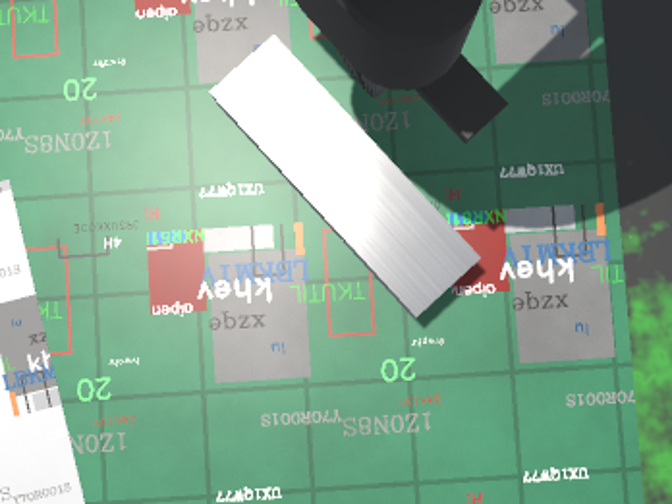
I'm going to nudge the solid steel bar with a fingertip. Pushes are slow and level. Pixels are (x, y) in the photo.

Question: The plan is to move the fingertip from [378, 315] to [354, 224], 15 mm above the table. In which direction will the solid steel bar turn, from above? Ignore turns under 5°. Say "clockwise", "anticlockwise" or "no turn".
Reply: anticlockwise
